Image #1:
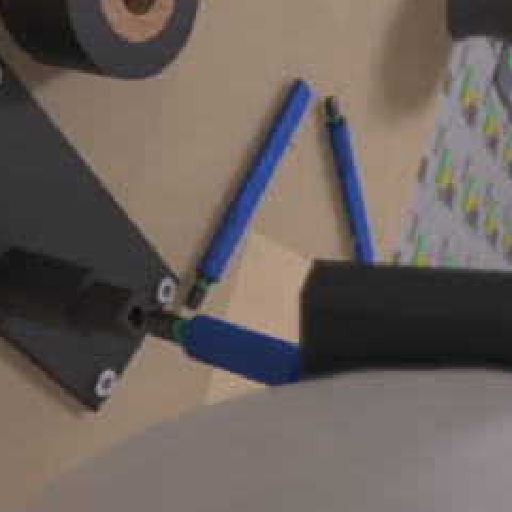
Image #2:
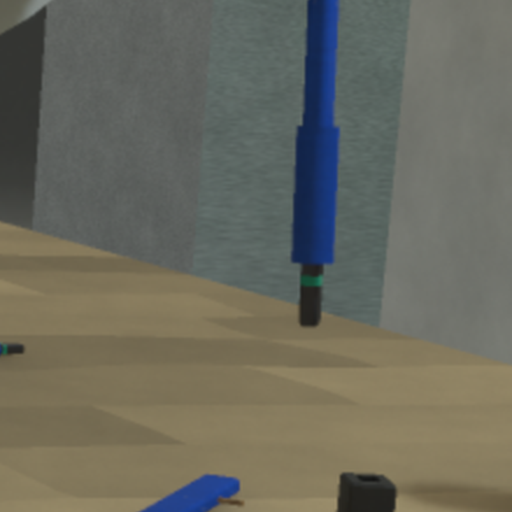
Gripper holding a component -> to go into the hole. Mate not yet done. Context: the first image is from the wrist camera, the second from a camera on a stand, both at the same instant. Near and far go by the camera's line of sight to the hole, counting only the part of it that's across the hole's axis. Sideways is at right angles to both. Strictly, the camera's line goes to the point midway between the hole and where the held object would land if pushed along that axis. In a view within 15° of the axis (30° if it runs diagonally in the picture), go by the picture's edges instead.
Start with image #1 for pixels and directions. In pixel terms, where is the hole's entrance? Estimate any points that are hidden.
[137, 316]
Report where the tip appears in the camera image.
[150, 320]
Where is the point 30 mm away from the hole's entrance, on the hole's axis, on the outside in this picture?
[277, 357]
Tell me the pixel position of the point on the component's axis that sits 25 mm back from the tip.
[284, 366]
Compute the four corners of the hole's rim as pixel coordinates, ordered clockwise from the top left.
[136, 303], [147, 315], [138, 329], [126, 318]
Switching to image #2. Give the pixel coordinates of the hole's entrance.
[368, 478]
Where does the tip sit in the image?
[309, 326]
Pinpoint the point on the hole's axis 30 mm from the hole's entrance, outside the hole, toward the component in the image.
[389, 259]
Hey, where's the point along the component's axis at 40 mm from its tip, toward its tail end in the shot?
[321, 39]
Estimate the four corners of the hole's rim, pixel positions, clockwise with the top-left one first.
[354, 474], [376, 476], [382, 482], [361, 481]
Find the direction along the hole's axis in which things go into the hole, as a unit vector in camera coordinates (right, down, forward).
[-0.09, 0.98, 0.20]
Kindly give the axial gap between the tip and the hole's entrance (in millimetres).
18.1 mm
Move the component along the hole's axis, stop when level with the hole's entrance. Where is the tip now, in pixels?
[298, 450]
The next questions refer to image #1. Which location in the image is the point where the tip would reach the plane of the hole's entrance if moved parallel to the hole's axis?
[61, 294]
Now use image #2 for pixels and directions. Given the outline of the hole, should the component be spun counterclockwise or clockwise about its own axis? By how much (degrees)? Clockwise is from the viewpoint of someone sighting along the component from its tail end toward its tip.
Can't tell exactly from this view: somewhere between 8° counterclockwise and 39° counterclockwise. A closer look or another angle would help.
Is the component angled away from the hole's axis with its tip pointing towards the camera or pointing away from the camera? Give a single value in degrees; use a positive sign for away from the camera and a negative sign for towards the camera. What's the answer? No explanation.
-1
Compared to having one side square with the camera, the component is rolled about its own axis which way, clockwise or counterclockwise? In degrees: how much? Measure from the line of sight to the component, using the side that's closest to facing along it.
Can't tell exactly from this view: probably between 40° clockwise and 1° clockwise. A closer look or another angle would help.
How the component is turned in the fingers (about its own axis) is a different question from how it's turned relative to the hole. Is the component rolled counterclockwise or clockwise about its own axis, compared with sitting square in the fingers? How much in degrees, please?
Unclear from this view: probably between 1° clockwise and 30° counterclockwise. A closer look or another angle would help.
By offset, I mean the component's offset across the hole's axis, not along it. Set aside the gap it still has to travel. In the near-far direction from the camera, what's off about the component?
It's too far from the camera.
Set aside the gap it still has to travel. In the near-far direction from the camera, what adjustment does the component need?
Move it nearer the camera.
